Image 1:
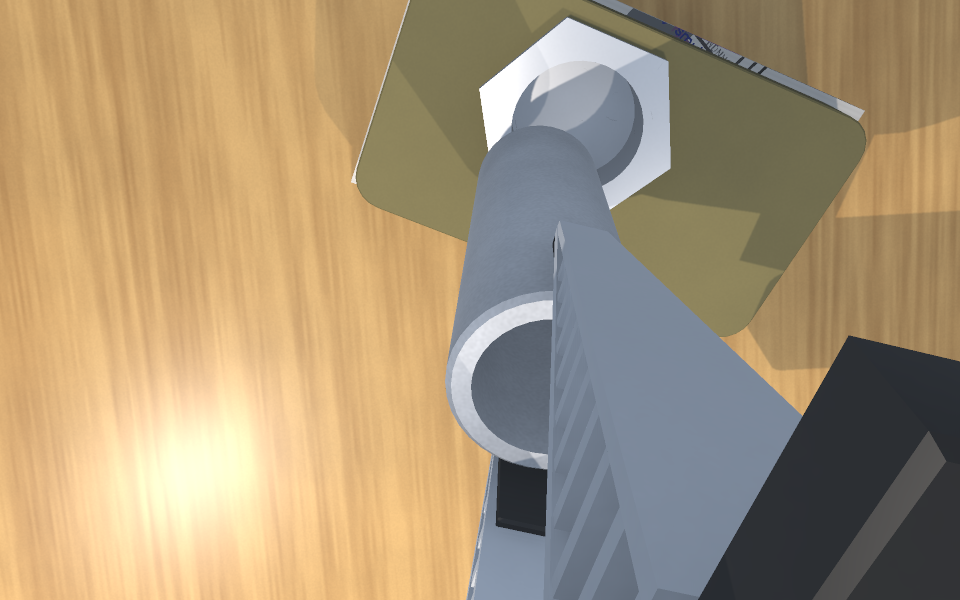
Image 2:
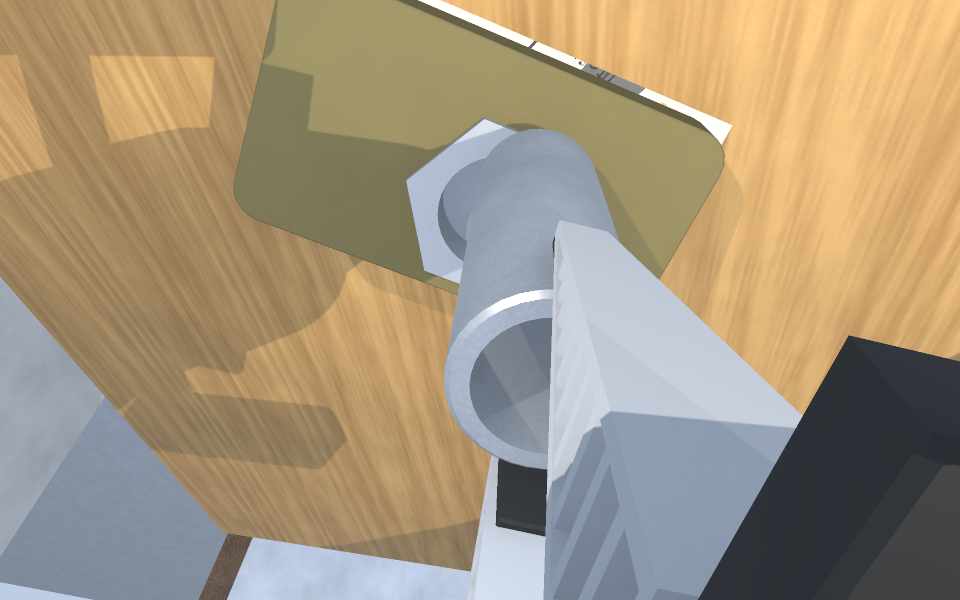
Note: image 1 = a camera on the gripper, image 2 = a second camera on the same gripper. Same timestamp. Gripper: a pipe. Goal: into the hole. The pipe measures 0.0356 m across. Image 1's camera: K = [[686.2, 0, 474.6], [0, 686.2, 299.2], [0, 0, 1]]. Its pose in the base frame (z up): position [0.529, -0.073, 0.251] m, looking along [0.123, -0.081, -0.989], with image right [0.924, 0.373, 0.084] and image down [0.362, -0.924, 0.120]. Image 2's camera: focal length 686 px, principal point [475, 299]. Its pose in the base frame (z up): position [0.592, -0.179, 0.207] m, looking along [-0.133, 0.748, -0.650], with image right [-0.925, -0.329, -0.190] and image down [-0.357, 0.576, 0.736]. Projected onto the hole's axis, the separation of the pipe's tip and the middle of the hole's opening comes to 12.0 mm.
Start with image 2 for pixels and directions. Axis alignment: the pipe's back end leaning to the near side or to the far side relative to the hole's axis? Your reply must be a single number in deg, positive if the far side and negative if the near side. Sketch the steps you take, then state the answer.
Tip at [537, 188]
50 mm back along its center line: [541, 254]
If it were straight, that would be at [542, 255]
The difference has a component of 1.0 px to the near side
At about 3.9 px/mm, that's 1.0 / 3.9 = 0.3 mm
Its back end leans asin(0.3 / 50) = 0° that way
=> 0
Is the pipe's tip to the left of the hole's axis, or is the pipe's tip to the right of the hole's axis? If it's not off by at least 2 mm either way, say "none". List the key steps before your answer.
Tip at [537, 188], hole at [498, 217]
Gap along the axis ≈ 12.0 mm
Pushed straight in, it lands at [536, 176]
Its miss has a component of 37.4 px right
Scale that way ≈ 3.13 px/mm
Offset = 37.4 / 3.13 = 11.9 mm
=> right
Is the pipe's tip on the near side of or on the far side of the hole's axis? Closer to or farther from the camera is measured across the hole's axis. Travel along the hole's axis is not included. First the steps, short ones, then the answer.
Image 2: tip at [537, 188], hole at [498, 217]
Image 1: tip at [537, 185], hole at [576, 129]
Let g be the gap along the axis, d the offset away from image 2's camera, and s the offset to the right in image 2
s ≈ 12.0 mm
In image 2 it looks -9.4 mm out along the axis: 0.35 g + 0.93 d - 0.07 s = -9.4
In image 1 it looks 11.7 mm out along the axis: 0.25 g - 0.91 d - 0.32 s = 11.7
Solving: g = 12.1 mm, d = -13.8 mm
=> near side
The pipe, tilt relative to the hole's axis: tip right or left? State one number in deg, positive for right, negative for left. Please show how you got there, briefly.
Tip at [537, 188]
50 mm back along its center line: [541, 254]
If it were straight, that would be at [542, 255]
The difference has a component of 0.2 px left
At about 4.27 px/mm, that's 0.2 / 4.27 = 0.0 mm
Its back end leans asin(0.0 / 50) = 0° that way
=> 0
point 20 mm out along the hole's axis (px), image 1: [582, 146]
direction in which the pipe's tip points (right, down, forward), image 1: [0.06, -0.47, 0.88]
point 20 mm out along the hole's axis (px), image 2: [496, 240]
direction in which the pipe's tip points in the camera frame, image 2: [0.06, -0.46, 0.89]
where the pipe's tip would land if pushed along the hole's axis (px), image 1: [536, 173]
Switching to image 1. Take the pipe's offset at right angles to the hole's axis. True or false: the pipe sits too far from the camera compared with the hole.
True
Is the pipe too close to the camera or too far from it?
Too far
